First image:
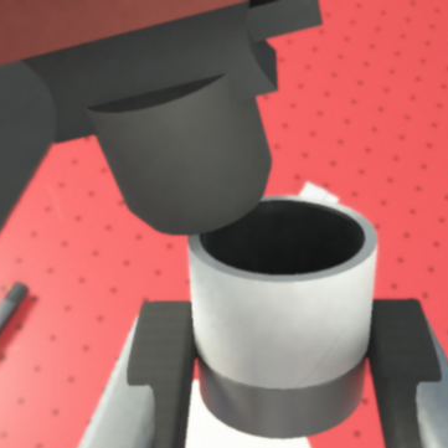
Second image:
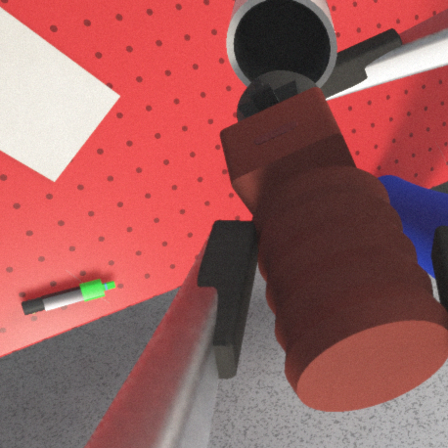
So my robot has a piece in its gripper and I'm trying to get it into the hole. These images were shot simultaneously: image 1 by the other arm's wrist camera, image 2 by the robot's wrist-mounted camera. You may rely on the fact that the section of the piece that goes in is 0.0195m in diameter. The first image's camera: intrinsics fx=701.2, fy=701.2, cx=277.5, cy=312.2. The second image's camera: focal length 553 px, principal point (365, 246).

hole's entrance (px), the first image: (282, 233)
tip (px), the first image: (205, 198)
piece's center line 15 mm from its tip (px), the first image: (166, 89)
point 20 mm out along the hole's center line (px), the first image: (283, 68)
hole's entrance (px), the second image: (282, 49)
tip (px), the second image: (278, 103)
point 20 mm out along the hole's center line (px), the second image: (283, 85)
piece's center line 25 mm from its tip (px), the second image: (304, 175)
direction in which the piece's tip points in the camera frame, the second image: [-0.31, -0.72, 0.62]
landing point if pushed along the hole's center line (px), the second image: (278, 99)
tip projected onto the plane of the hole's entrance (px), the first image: (206, 214)
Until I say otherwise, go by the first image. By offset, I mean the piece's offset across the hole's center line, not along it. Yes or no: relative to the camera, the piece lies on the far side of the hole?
Yes
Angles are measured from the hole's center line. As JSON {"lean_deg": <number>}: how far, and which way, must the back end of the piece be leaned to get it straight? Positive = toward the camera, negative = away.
{"lean_deg": -6}
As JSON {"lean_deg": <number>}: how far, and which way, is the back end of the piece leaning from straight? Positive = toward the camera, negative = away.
{"lean_deg": 6}
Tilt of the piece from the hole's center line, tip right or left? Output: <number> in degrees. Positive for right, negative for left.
+14
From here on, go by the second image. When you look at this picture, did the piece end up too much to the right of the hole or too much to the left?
left
